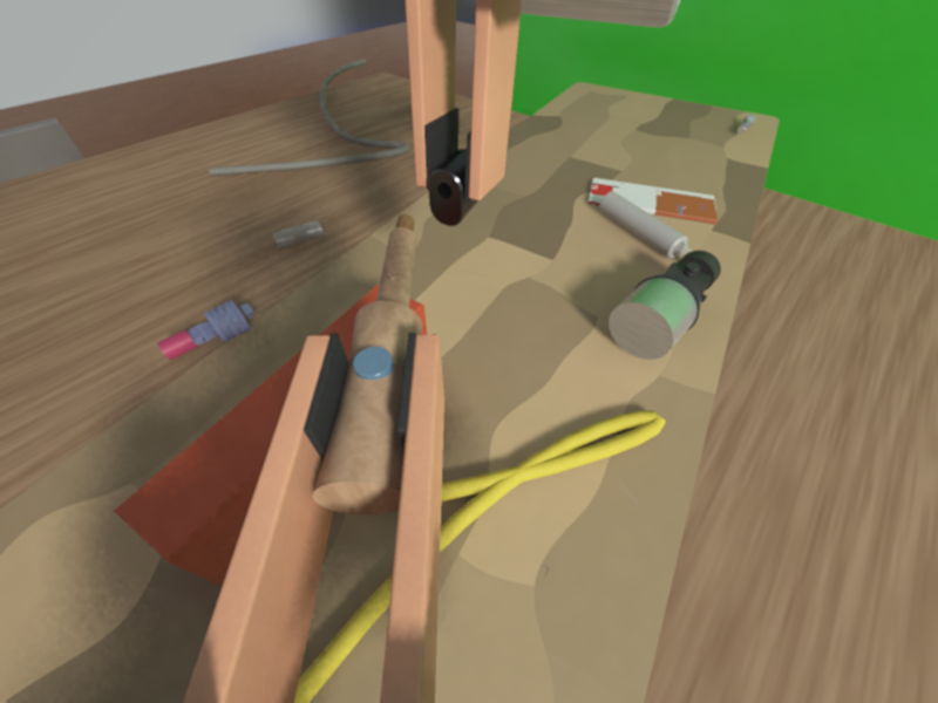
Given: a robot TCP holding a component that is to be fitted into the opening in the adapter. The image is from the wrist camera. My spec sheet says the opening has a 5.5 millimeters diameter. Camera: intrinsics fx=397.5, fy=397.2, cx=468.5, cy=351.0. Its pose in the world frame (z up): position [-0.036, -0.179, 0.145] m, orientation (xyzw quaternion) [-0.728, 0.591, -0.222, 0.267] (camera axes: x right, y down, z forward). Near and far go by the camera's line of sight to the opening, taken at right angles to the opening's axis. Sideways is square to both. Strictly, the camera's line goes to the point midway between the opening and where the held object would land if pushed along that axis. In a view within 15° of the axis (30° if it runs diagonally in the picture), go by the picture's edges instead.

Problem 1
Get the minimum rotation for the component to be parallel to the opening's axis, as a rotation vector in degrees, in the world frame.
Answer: [0, -1, -26]

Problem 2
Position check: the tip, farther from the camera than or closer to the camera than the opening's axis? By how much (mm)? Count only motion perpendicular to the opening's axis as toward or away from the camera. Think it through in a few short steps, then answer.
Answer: Tip at (405, 221), opening at (444, 190)
Gap along the axis ≈ 25.7 mm
Pushed straight in, it lands at (446, 181)
Its miss has a component of 7.1 px closer to the camera
Scale that way ≈ 2.42 px/mm
Offset = 7.1 / 2.42 = 2.9 mm
=> Closer, 2.9 mm

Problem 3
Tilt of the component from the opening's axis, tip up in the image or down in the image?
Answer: Up

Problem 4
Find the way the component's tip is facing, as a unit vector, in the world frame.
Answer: [0.98, 0.22, 0.01]

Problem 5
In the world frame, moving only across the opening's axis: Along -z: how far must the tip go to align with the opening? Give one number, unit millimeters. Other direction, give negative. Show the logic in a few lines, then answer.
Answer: Move down in the image ≈ 1.6 mm, along [-0.16, -0.72, -0.68]
Move farther from the camera ≈ 2.9 mm, along [0.17, 0.66, -0.74]
z: 1.6 × -0.68 + 2.9 × -0.74 = -3.2 mm
=> 3.2

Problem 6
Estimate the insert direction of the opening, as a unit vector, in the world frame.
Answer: [0.97, -0.23, 0.02]

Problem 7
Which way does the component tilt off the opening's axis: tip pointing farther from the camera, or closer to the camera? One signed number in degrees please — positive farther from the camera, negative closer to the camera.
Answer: 19

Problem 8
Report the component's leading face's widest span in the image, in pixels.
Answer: 18 px

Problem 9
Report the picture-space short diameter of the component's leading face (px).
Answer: 15 px

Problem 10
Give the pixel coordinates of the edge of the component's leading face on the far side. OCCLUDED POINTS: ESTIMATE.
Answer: (401, 227)

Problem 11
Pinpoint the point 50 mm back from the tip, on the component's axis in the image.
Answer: (384, 353)

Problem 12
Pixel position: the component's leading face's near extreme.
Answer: (410, 215)

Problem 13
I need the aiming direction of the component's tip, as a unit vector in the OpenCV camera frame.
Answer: [-0.01, -0.76, 0.65]

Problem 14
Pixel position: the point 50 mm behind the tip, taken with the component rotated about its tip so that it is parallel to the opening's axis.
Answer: (286, 338)
